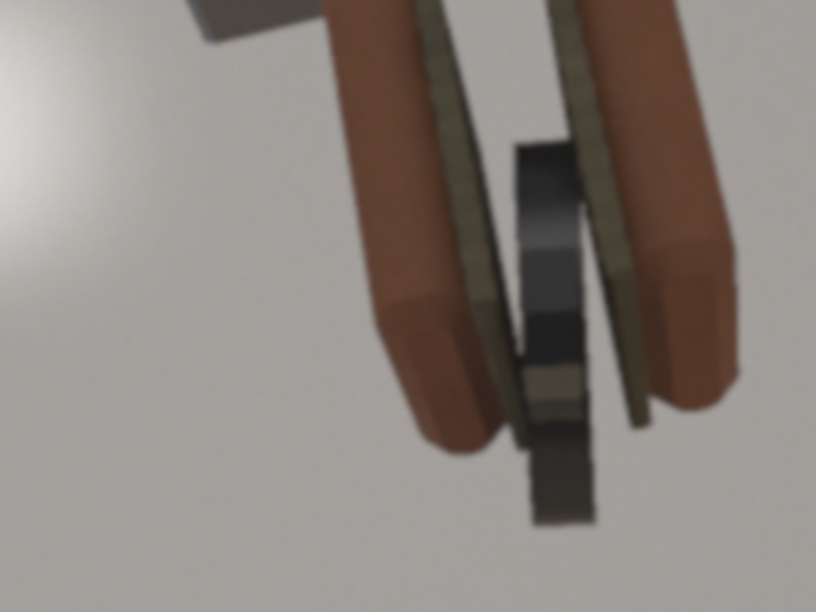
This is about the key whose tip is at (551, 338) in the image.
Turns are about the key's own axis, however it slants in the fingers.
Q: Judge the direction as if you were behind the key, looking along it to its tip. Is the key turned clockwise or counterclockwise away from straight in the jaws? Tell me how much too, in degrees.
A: Counterclockwise, 8.5°

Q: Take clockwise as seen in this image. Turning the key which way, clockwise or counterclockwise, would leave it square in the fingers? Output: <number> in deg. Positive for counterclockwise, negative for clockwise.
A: +8.5

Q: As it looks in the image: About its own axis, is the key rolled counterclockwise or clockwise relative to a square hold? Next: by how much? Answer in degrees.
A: Clockwise, 8.5°
